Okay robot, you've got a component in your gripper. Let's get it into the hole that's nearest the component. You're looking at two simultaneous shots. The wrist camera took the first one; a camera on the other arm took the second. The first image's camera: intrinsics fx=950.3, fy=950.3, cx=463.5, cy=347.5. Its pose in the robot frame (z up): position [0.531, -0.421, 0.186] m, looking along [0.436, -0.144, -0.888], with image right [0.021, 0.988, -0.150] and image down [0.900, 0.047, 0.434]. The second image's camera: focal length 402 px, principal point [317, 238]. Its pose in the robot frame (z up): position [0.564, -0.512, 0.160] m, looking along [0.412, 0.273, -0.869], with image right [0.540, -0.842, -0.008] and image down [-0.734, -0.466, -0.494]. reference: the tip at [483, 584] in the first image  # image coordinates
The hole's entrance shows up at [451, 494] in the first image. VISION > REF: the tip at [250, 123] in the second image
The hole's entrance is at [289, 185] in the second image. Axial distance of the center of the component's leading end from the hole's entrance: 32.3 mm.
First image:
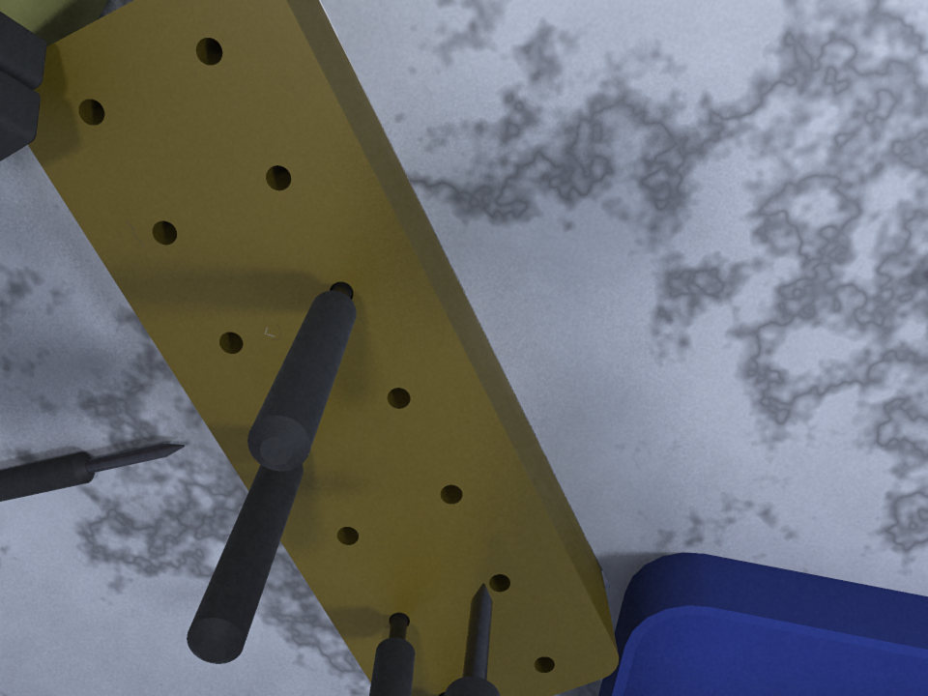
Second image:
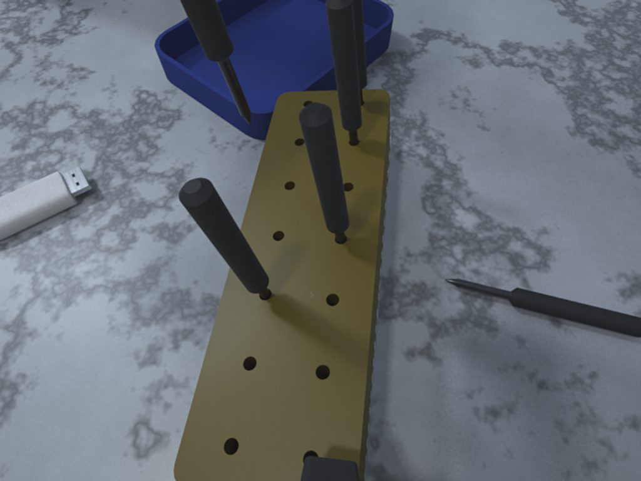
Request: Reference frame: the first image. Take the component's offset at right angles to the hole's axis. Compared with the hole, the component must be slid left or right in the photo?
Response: Left

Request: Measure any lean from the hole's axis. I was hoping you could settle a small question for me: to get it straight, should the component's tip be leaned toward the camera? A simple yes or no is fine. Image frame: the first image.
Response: Yes

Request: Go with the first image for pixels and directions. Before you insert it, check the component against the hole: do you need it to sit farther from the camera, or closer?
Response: Farther

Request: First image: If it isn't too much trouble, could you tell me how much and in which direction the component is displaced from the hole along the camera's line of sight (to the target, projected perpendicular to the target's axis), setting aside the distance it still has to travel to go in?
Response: 2 mm toward the camera

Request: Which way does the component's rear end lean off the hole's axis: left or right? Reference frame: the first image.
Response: Left

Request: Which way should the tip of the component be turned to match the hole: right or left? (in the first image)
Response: Left
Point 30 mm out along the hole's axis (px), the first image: [446, 587]
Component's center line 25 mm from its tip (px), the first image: [474, 682]
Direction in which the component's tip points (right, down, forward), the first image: [0.07, -0.32, 0.94]
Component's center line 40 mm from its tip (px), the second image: [203, 11]
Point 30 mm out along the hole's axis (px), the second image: [270, 130]
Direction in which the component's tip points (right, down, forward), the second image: [0.14, 0.43, 0.89]
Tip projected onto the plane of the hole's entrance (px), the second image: [274, 184]
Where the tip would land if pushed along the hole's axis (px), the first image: [483, 484]

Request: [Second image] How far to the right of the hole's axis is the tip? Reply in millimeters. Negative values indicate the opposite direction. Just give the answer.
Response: -6

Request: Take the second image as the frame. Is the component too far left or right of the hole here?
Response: left
